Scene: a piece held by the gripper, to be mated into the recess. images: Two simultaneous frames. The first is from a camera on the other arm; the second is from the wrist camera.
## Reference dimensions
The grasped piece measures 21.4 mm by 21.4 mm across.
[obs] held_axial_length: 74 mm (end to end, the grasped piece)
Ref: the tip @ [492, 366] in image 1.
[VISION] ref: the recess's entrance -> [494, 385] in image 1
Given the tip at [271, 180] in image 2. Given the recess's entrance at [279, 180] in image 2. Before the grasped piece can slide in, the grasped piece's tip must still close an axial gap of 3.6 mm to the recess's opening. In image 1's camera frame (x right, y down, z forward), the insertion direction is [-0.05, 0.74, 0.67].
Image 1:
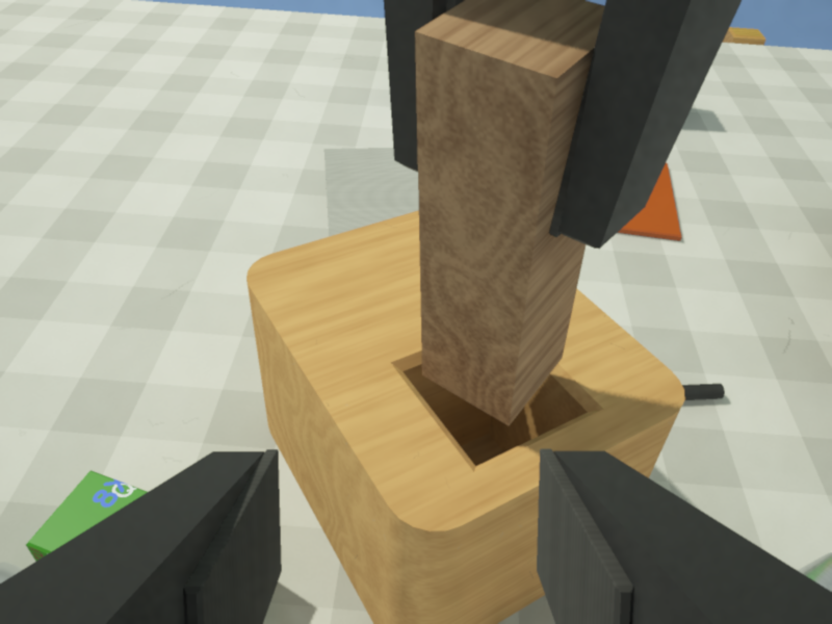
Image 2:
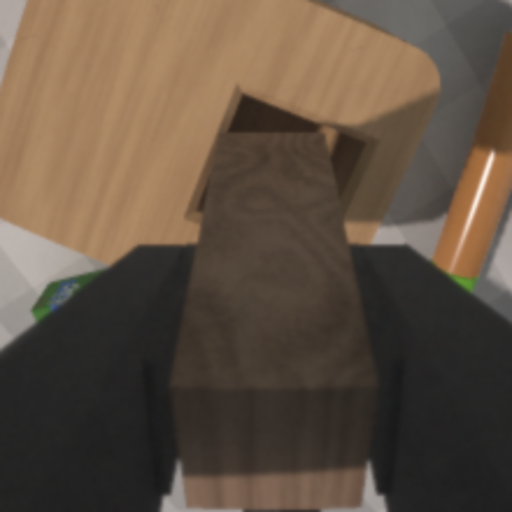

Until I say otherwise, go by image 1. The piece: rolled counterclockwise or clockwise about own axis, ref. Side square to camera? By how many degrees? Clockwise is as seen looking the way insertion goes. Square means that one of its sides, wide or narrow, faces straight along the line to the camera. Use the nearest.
28.6 degrees clockwise
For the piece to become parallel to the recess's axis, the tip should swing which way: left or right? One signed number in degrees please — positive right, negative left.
-2.6
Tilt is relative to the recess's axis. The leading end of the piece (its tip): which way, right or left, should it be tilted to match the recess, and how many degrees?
Left, 2.6°
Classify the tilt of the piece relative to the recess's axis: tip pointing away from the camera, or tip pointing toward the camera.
Away
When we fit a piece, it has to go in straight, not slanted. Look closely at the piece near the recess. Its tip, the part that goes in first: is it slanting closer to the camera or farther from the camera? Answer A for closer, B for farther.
B
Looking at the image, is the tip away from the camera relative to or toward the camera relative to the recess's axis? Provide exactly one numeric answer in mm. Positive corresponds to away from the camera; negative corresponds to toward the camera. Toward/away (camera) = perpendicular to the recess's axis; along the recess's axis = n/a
1.9
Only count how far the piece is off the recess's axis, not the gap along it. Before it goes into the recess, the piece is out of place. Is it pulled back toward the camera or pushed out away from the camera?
Pushed out
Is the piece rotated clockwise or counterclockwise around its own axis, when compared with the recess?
Counterclockwise
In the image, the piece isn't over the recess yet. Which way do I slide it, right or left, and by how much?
Right, 1.0 mm
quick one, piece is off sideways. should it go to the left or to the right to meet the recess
to the right
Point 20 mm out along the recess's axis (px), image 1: [506, 315]
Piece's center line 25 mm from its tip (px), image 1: [500, 282]
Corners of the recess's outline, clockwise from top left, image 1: [402, 365], [508, 323], [589, 406], [476, 460]
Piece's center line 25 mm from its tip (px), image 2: [272, 240]
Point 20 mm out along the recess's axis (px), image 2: [281, 214]
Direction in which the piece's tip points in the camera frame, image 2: [-0.01, -0.33, 0.94]
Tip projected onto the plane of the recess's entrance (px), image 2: [271, 174]
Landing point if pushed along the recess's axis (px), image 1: [490, 378]
